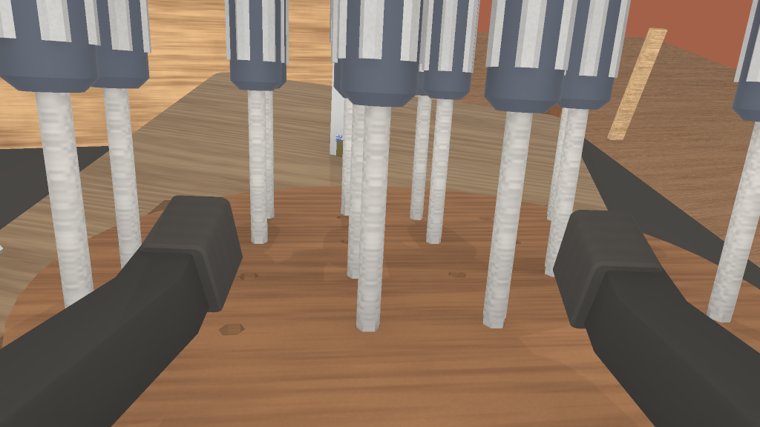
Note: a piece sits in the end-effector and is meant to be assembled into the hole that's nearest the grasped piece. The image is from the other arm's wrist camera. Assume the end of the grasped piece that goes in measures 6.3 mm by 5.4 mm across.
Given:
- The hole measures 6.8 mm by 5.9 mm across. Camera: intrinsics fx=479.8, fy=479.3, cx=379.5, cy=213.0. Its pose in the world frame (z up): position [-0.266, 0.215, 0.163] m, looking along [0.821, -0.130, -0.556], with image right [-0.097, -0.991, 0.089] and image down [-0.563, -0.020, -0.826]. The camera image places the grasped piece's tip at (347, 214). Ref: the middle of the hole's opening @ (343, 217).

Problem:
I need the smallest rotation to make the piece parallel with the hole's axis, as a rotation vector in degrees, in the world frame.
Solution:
[0, 0, 0]

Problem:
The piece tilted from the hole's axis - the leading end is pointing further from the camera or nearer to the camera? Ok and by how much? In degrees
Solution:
0 degrees

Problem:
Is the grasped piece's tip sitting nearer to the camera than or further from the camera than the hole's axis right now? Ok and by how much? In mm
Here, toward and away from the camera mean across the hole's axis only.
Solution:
nearer, 4 mm

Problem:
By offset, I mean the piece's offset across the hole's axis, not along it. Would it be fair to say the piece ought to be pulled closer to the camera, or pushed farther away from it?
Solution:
pushed

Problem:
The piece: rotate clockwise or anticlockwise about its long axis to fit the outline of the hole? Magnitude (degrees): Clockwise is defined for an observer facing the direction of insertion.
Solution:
Hard to tell from this view: somewhere between 21 degrees clockwise and 14 degrees anticlockwise. A closer look or another angle would help.

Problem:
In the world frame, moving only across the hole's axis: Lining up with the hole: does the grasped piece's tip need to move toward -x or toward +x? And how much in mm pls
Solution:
+x, 4 mm

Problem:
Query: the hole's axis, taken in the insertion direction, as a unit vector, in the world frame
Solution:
[-0.32, -0.01, -0.95]
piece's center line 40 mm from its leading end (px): (350, 127)
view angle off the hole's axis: 74 degrees
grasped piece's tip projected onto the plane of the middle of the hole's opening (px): (347, 220)
